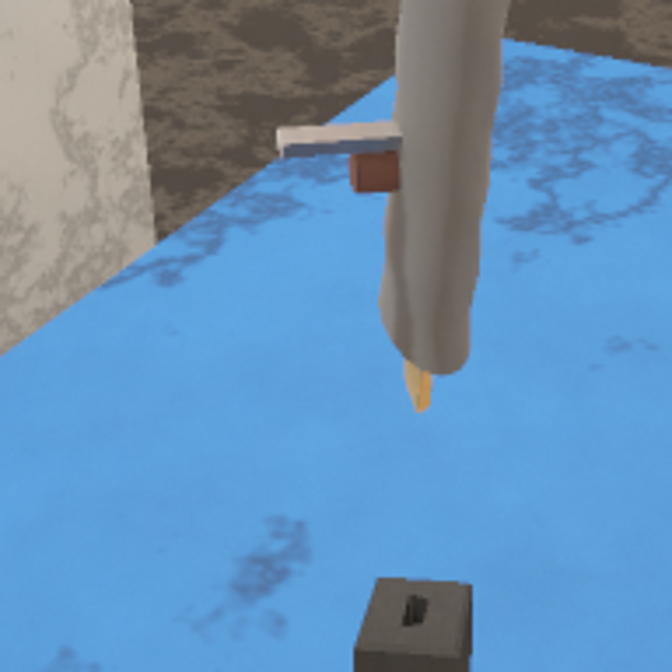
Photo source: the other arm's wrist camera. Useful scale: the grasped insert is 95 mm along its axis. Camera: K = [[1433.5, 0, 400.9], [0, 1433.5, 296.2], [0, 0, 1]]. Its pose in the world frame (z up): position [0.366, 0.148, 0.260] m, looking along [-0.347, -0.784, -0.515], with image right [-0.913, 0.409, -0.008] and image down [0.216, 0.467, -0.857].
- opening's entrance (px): (415, 610)
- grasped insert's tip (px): (416, 396)
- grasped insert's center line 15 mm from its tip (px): (434, 208)
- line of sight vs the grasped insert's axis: 49°
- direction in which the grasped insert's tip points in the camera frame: [-0.06, 0.79, 0.61]
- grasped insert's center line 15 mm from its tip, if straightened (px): (418, 173)
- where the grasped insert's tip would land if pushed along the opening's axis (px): (415, 610)
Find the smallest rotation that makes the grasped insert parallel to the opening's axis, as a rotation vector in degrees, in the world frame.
[20, -5, 1]
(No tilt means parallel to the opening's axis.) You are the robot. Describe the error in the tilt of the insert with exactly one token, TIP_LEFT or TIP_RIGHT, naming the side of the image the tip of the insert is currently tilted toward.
TIP_LEFT
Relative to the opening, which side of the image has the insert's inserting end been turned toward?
Left
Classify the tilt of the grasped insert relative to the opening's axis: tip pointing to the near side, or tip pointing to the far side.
far side
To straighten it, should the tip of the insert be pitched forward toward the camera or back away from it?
The tip should be pitched forward toward the camera.
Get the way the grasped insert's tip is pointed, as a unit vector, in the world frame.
[0.02, -0.13, -0.99]
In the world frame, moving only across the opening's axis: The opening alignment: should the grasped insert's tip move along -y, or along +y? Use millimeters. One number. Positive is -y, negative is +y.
0.0
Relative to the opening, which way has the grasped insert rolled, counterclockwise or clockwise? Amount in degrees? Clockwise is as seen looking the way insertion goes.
Unclear from this view: somewhere between 2° clockwise and 26° counterclockwise. A closer look or another angle would help.
